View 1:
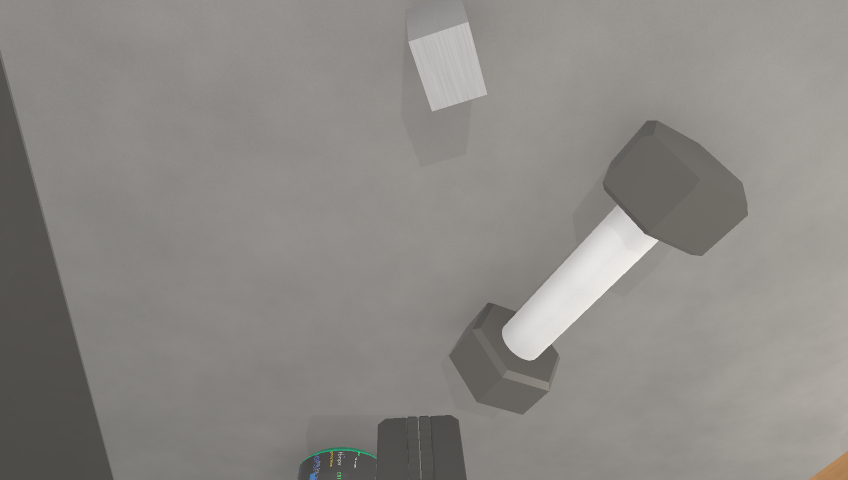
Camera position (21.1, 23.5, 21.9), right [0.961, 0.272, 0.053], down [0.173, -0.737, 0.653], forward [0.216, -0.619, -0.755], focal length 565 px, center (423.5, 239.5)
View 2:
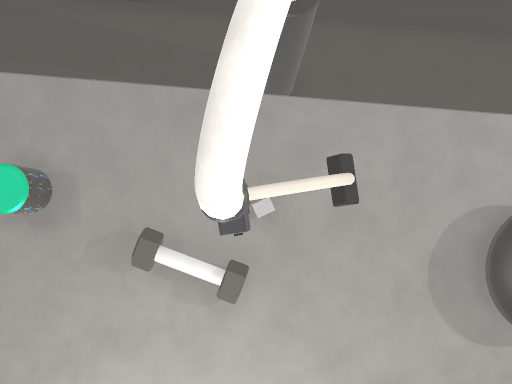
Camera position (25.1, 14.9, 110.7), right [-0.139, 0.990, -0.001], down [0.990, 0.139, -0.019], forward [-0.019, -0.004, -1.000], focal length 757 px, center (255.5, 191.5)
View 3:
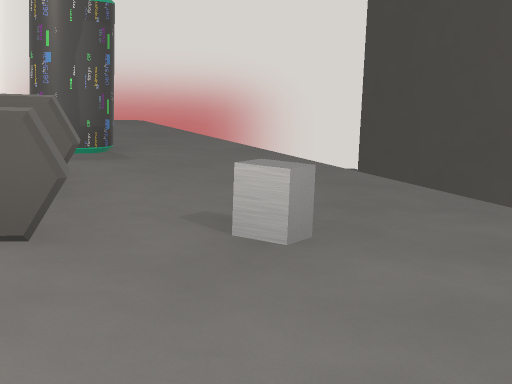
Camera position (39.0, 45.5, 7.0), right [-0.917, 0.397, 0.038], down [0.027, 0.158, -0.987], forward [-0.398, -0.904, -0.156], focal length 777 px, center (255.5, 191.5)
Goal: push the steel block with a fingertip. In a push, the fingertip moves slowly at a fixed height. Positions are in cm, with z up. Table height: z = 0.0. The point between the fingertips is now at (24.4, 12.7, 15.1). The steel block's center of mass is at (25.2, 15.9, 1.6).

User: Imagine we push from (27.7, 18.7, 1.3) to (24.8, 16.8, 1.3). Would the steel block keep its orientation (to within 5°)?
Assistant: No
